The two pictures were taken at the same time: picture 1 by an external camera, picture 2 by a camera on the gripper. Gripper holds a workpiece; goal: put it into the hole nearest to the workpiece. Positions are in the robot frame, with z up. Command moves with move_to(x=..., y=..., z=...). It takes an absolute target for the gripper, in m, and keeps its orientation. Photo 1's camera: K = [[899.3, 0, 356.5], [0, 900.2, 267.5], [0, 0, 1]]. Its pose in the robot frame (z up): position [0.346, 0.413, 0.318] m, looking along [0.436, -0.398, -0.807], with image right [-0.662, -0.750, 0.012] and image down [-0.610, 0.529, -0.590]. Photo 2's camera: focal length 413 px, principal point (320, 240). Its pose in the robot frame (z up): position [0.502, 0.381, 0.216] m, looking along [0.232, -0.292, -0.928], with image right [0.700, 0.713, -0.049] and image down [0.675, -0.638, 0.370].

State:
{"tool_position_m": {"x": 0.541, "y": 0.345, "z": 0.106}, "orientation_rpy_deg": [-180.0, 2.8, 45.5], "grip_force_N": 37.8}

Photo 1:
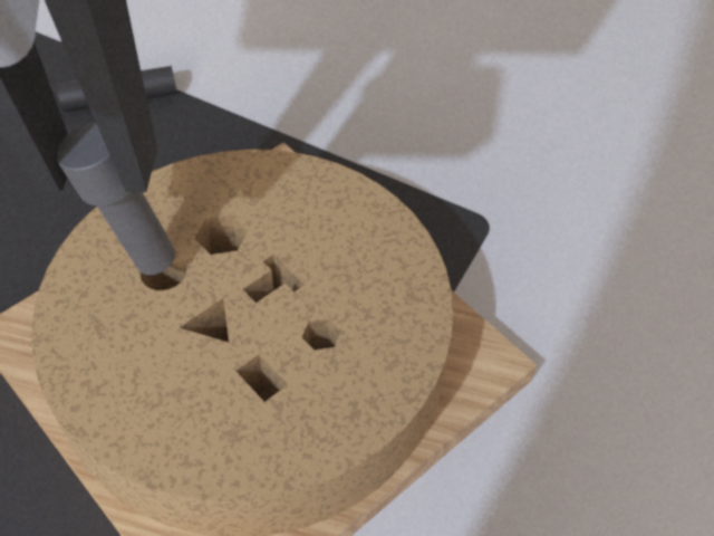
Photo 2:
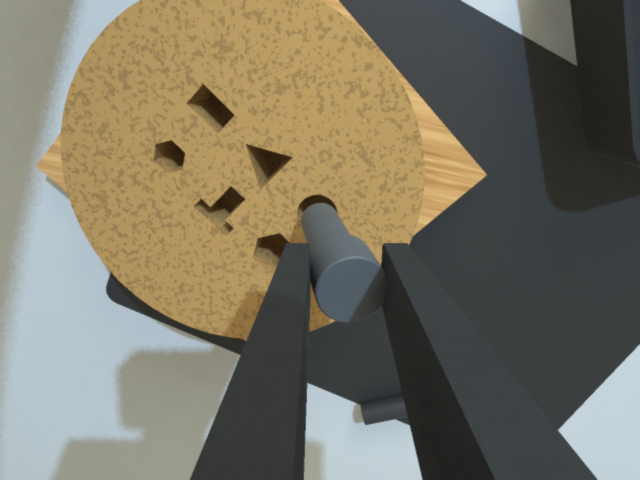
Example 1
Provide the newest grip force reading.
37.8 N

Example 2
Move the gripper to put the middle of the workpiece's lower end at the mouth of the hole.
move_to(x=0.540, y=0.344, z=0.100)

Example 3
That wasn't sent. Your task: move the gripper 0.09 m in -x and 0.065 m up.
move_to(x=0.451, y=0.345, z=0.171)
